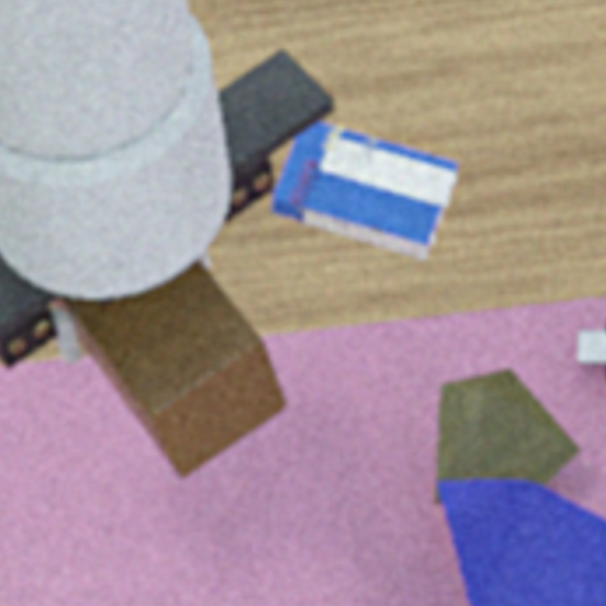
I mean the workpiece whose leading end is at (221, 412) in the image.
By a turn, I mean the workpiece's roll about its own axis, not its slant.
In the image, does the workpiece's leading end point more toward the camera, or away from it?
toward

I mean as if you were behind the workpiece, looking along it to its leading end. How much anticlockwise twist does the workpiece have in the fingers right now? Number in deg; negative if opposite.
-7.0
